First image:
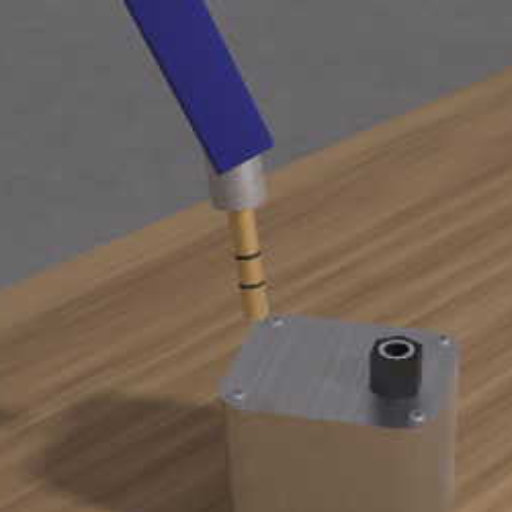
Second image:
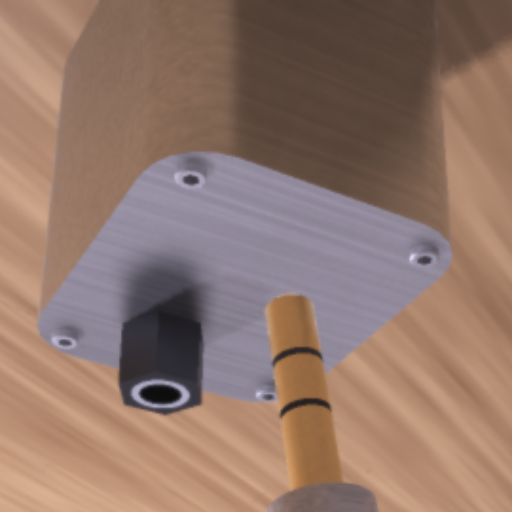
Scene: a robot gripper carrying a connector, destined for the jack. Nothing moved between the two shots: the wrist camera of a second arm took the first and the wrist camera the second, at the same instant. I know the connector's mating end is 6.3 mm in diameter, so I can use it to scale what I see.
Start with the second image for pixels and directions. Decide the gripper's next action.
Swing the connector's rear end 7.2 degrees to the left and 3.7 degrees away from the viewer, pivoting on its tip. Shift the connector 17 mm to the left and 32 mm away from the viewer. Then slide it straight in.
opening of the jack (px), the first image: (396, 349)
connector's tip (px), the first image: (256, 317)
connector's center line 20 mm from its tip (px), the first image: (245, 241)
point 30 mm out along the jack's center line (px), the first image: (397, 238)
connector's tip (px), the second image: (288, 303)
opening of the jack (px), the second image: (160, 394)
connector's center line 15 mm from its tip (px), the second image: (303, 401)
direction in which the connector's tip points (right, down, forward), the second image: [-0.13, -0.87, 0.48]
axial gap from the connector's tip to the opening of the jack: 3 mm
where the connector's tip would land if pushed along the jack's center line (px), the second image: (288, 280)
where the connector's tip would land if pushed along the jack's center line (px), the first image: (257, 329)
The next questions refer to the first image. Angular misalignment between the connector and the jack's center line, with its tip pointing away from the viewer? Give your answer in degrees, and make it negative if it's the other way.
-6.4
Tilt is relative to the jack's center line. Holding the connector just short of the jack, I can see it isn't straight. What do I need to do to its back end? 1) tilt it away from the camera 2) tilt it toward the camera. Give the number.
2
